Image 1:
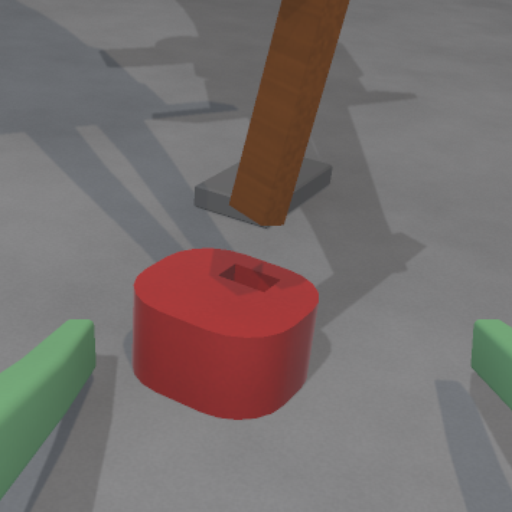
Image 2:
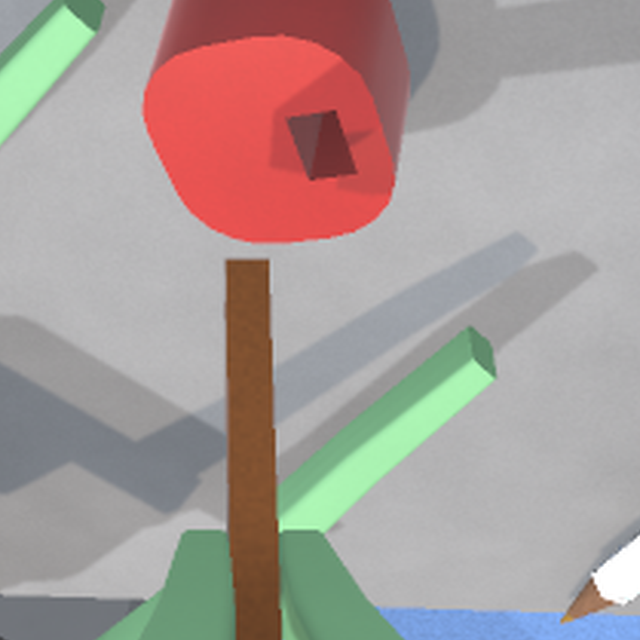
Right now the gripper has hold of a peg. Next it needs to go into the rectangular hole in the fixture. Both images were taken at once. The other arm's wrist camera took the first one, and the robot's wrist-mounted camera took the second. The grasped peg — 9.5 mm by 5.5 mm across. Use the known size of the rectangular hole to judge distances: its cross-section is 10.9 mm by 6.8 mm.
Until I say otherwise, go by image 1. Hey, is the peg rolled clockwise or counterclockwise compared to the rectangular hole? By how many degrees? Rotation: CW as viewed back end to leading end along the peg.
clockwise, 21°
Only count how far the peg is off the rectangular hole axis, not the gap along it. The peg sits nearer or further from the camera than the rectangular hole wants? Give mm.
Nearer, 10.2 mm.
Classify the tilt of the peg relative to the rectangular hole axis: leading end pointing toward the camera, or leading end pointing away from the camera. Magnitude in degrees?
toward, 6°
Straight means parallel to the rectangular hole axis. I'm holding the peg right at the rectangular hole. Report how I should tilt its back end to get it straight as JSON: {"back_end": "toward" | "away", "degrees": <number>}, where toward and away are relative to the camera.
{"back_end": "toward", "degrees": 6}
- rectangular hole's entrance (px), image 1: (249, 277)
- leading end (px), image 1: (256, 215)
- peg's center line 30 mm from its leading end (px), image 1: (302, 46)
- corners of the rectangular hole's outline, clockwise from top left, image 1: (217, 275), (235, 263), (280, 279), (264, 292)
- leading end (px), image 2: (246, 283)
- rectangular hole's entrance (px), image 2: (322, 146)
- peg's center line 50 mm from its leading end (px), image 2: (254, 629)
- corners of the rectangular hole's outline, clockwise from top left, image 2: (285, 118), (335, 109), (357, 173), (309, 180)
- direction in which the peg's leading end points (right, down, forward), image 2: [0.00, -0.88, 0.48]
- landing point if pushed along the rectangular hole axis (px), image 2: (268, 182)
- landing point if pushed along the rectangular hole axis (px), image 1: (247, 302)
